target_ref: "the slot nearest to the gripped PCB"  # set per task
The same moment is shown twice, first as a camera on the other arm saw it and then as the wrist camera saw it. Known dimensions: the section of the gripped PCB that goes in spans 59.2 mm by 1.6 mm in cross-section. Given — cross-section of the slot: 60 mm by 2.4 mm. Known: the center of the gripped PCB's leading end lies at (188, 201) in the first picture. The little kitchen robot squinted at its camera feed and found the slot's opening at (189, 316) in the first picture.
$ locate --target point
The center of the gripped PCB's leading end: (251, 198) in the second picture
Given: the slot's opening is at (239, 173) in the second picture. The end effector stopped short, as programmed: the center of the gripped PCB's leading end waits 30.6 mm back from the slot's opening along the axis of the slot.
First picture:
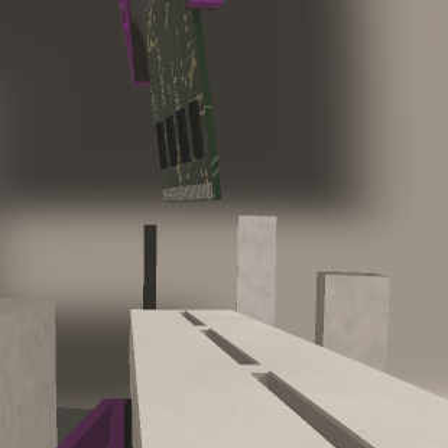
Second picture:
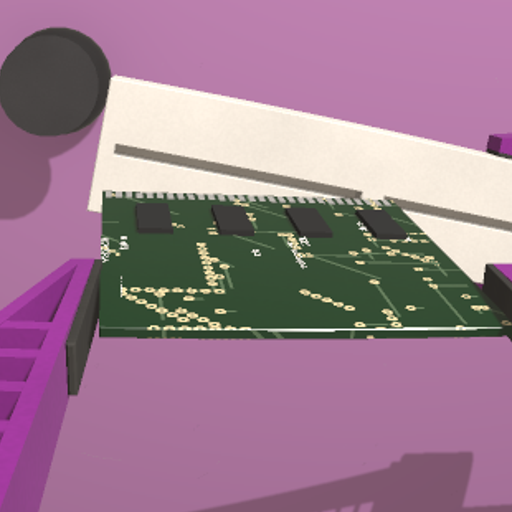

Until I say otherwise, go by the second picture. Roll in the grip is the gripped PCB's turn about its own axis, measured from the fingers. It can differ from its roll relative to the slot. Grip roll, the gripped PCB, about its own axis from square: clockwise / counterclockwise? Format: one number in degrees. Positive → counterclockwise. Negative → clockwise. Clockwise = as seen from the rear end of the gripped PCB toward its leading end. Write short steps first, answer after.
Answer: Across its leading end, its midline runs from (107, 194) to (387, 203)
Square in the fingers, that would run from (107, 201) to (388, 197)
So it's rolled about 3° clockwise
=> -3

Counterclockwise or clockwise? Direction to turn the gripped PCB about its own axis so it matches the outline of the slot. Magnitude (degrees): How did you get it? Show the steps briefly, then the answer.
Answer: Across its leading end, its midline runs from (107, 194) to (387, 203)
Matched to the slot, that would run from (109, 175) to (383, 221)
So it's rolled about 8° counterclockwise
=> Clockwise, 8°

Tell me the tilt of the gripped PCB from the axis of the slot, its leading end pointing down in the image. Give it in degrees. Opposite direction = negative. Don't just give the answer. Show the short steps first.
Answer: Leading end at (251, 198)
50 mm back along its center line: (307, 306)
If it were straight, that would be at (284, 265)
The difference has a component of 43.3 px down in the image
At about 6.75 px/mm, that's 43.3 / 6.75 = 6.4 mm
Its rear end leans asin(6.4 / 50) = 7° that way, so its leading end points up in the image
=> -7

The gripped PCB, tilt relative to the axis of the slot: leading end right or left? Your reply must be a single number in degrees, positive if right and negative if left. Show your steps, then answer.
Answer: Leading end at (251, 198)
50 mm back along its center line: (307, 306)
If it were straight, that would be at (284, 265)
The difference has a component of 25.1 px right
At about 6.96 px/mm, that's 25.1 / 6.96 = 3.6 mm
Its rear end leans asin(3.6 / 50) = 4° that way, so its leading end points left
=> -4

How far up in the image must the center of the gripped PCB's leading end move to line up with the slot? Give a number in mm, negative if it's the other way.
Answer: 0.3
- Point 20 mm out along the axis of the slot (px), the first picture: (189, 241)
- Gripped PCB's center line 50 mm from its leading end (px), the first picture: (167, 17)
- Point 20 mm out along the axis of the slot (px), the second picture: (247, 188)
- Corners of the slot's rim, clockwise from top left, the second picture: (116, 144), (361, 192), (359, 201), (114, 154)
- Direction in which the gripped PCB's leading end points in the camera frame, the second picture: [-0.10, -0.33, 0.94]
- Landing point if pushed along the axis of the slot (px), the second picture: (239, 174)
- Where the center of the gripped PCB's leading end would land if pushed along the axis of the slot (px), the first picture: (188, 316)

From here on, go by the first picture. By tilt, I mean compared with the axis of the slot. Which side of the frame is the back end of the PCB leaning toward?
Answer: Left

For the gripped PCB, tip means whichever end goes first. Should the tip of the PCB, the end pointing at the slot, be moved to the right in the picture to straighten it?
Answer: No
